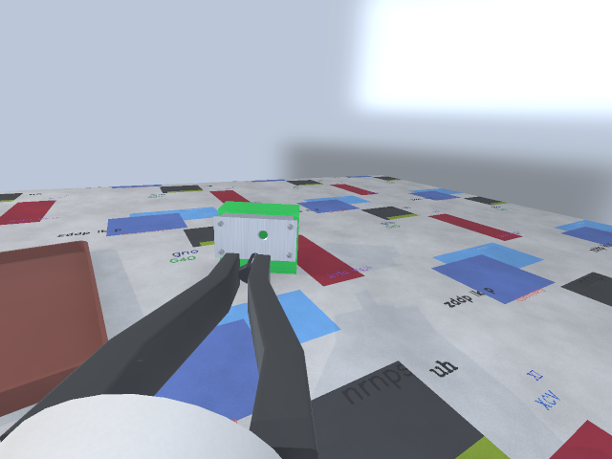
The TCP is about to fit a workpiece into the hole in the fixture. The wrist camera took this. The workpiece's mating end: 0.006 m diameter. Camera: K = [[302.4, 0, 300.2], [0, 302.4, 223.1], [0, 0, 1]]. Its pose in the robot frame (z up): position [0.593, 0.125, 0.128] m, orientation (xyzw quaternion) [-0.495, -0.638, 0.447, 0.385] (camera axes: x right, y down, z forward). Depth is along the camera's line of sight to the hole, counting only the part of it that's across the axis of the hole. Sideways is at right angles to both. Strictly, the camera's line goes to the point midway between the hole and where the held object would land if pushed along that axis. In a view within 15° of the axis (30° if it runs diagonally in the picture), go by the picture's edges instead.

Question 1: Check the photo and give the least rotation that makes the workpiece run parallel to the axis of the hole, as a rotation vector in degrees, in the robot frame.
[-1, 5, 0]
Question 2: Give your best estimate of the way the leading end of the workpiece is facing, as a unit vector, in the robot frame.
[-0.97, -0.20, -0.09]
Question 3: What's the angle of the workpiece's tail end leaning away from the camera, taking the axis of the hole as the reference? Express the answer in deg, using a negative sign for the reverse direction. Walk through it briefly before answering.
Leading end at [255, 256]
30 mm back along its center line: [247, 273]
If it were straight, that would be at [247, 278]
The difference has a component of 4.1 px toward the camera
At about 1.56 px/mm, that's 4.1 / 1.56 = 2.6 mm
Its tail end leans asin(2.6 / 30) = 5° that way, so its leading end points away from the camera
=> -5
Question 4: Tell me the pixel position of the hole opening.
[263, 235]
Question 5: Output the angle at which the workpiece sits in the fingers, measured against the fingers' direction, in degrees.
5°
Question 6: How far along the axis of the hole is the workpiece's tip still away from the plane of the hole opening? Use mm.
44.8 mm
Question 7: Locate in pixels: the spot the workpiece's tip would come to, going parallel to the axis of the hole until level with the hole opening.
[263, 234]
